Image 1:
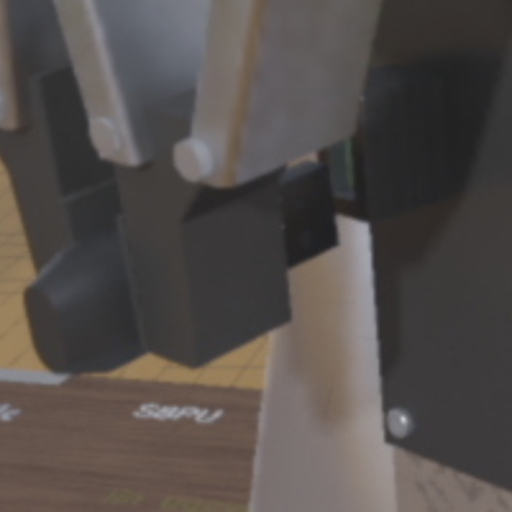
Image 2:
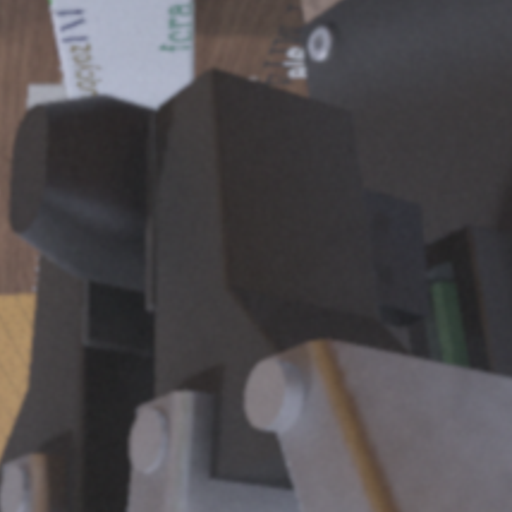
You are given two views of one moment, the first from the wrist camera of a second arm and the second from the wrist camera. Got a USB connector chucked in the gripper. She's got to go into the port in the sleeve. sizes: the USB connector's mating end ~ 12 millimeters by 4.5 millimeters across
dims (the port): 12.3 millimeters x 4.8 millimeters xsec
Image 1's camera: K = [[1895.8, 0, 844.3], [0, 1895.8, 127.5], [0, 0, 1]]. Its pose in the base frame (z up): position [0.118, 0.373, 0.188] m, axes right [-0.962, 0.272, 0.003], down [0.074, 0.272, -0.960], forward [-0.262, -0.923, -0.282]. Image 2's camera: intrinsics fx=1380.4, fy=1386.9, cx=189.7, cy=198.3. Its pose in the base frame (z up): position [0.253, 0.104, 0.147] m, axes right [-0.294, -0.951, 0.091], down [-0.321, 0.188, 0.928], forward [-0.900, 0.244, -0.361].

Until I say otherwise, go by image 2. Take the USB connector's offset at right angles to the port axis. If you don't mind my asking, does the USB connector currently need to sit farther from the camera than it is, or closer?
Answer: closer
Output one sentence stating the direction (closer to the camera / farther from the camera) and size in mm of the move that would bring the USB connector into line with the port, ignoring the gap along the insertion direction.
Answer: Move it 2.3 mm closer to the camera.
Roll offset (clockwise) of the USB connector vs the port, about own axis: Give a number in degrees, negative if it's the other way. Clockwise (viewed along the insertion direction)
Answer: 1
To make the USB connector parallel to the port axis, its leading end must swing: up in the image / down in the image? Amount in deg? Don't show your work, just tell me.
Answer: up, 4°
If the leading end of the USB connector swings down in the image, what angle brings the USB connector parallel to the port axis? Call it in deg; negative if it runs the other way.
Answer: -4
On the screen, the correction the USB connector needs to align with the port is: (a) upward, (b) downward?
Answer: (b) downward
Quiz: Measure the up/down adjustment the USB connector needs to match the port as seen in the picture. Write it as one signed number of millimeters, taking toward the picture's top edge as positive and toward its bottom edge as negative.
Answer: -5.5 mm
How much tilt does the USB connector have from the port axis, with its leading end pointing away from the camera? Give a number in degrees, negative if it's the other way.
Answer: -4
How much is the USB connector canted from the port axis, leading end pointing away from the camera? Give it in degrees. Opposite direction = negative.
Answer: -4
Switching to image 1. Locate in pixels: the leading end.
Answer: (324, 202)
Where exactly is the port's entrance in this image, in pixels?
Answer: (339, 155)
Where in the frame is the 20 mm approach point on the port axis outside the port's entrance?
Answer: (215, 192)
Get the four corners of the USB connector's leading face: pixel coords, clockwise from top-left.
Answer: (306, 158), (329, 164), (341, 245), (319, 238)
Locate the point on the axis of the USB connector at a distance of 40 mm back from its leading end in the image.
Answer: (67, 320)
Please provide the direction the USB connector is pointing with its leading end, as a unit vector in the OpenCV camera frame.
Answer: [0.56, -0.32, 0.76]
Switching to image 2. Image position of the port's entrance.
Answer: (443, 326)
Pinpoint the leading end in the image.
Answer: (412, 266)
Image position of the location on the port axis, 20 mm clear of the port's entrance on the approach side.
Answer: (289, 307)
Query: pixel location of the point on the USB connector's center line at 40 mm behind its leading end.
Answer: (59, 176)
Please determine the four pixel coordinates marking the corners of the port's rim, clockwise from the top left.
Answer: (418, 274), (451, 260), (471, 380), (436, 392)
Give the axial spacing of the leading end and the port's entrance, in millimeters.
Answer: 3.2 mm
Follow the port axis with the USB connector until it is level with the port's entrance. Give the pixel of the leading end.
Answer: (434, 269)
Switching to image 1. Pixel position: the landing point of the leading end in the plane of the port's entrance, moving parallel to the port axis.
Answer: (342, 196)
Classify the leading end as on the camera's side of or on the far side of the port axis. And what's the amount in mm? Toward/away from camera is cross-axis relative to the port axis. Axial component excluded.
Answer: far side, 2.2 mm
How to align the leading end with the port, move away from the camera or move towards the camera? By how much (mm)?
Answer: towards, 2.2 mm
